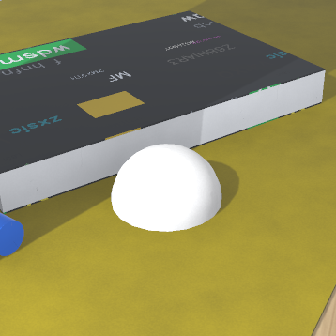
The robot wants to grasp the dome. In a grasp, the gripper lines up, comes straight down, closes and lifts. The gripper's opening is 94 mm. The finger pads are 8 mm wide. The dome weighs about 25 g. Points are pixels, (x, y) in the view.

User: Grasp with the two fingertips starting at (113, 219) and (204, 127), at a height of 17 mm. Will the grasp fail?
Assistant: Yes.
